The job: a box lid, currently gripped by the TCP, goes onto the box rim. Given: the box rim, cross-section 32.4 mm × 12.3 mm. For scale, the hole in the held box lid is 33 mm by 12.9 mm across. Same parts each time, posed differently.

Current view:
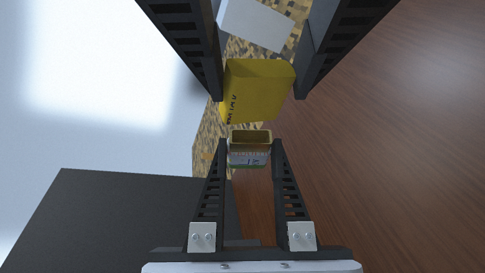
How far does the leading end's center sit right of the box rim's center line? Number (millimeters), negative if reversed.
-3.9
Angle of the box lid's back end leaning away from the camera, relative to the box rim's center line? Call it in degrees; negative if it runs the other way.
13
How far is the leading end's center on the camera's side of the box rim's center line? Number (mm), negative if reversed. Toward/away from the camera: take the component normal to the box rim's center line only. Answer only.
-1.6
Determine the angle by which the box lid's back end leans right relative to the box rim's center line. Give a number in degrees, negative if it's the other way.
8
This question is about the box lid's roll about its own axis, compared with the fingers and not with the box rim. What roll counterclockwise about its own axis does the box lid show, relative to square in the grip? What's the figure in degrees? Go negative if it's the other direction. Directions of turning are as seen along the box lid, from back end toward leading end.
18
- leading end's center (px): (248, 113)
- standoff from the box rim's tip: 27.7 mm

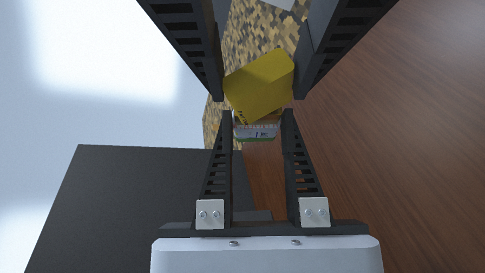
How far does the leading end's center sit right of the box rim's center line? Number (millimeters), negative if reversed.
3.3
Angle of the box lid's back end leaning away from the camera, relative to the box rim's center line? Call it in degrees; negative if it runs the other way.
-3
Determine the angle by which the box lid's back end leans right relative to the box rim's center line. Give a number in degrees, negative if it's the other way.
-10
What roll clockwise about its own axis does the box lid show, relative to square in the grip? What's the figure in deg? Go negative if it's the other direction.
-25
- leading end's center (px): (263, 104)
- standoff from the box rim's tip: 4.6 mm

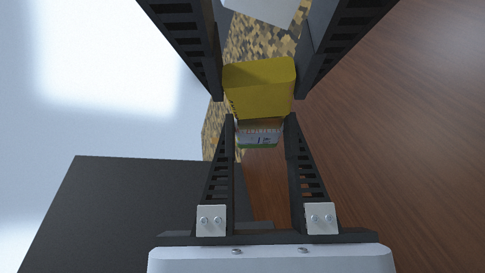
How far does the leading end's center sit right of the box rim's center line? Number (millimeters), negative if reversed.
0.0
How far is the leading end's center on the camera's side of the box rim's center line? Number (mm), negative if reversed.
0.1
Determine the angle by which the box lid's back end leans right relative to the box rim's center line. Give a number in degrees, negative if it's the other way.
-8
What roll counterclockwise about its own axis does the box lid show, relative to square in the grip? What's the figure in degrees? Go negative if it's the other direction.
0
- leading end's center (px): (261, 107)
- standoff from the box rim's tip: 4.9 mm
